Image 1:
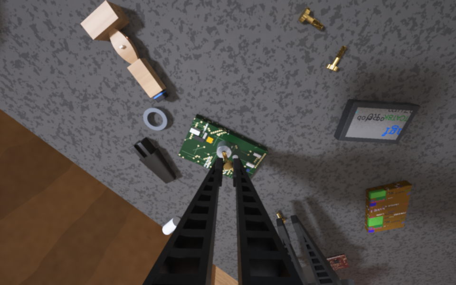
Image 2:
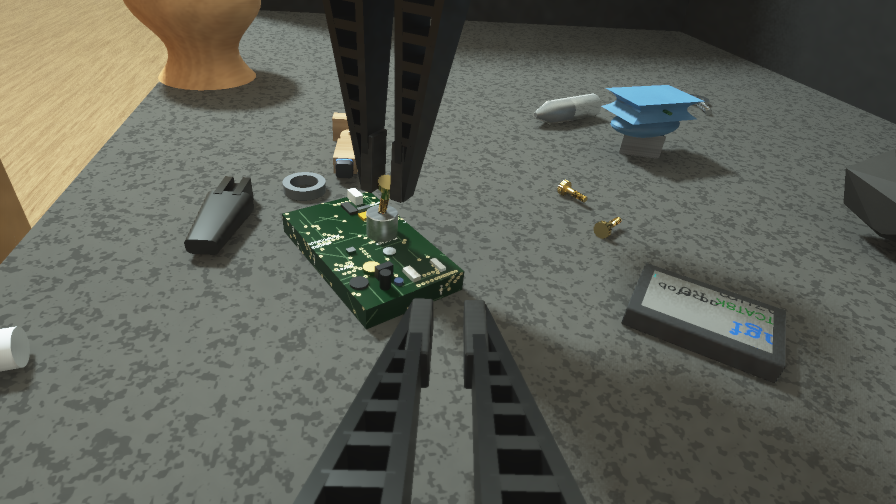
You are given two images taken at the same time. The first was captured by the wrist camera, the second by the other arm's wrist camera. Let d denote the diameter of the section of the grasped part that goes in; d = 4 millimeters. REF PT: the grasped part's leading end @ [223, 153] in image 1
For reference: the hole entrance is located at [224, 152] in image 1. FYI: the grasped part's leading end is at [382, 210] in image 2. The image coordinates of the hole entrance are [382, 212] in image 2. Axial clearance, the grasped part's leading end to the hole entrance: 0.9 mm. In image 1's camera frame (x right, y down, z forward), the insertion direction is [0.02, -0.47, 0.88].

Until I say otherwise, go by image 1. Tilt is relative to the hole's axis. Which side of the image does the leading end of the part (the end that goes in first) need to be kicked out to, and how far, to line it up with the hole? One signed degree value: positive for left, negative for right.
-16°

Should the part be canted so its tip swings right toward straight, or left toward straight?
Right

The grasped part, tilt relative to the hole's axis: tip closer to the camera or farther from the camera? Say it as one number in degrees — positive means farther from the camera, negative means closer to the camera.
-8

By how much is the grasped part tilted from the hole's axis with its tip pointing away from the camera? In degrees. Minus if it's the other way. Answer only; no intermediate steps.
-8
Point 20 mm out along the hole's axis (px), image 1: [223, 164]
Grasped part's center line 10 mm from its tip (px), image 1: [226, 159]
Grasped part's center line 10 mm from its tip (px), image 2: [385, 195]
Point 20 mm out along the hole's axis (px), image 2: [382, 173]
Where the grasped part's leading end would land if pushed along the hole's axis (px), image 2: [382, 212]
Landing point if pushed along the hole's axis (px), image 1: [224, 152]
